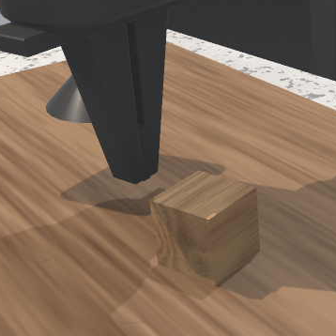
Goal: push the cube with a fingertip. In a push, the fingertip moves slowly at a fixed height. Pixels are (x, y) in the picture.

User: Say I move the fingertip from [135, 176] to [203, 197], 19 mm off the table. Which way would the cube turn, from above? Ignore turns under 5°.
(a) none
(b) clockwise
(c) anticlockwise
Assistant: b
